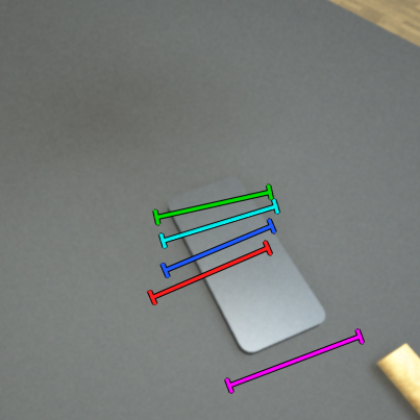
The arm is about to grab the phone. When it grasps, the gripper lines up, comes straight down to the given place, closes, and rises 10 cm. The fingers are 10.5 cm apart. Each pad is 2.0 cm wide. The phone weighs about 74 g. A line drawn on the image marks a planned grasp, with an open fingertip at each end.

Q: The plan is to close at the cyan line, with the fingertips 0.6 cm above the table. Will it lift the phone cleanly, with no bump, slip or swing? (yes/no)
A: yes
